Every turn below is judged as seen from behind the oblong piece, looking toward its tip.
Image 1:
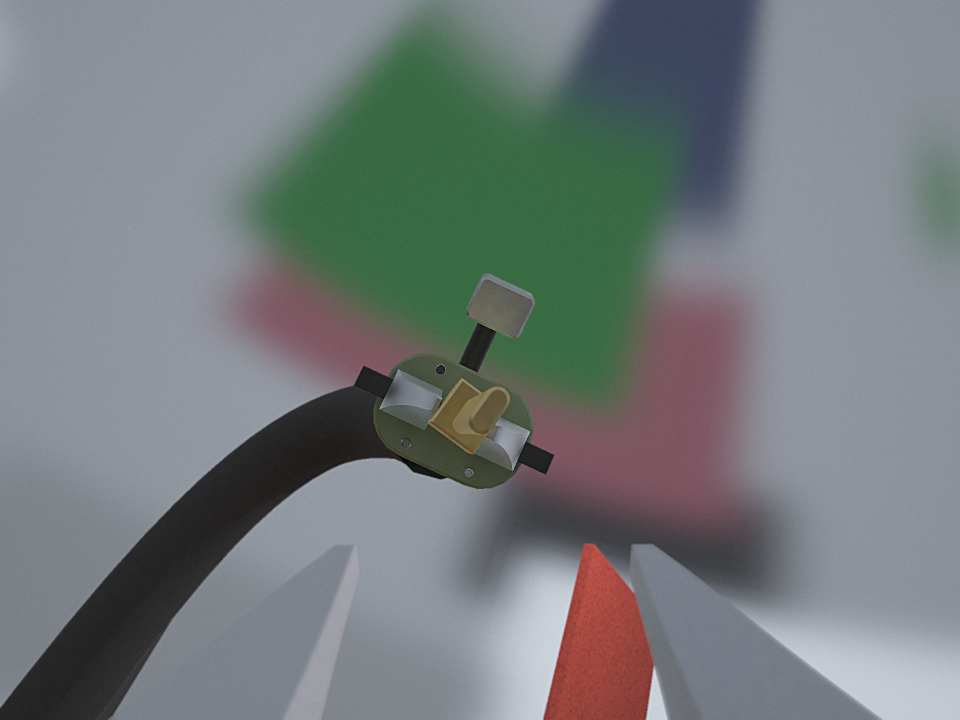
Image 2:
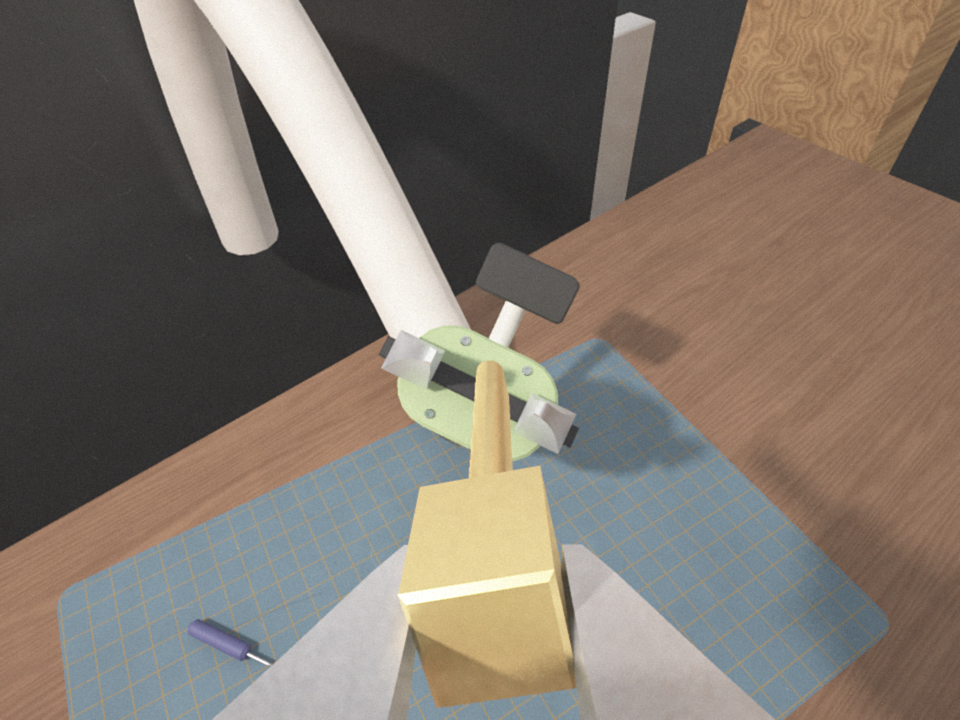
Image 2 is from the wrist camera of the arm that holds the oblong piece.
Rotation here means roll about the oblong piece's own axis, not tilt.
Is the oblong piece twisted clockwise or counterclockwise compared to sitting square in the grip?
counterclockwise
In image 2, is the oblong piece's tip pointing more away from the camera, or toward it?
away
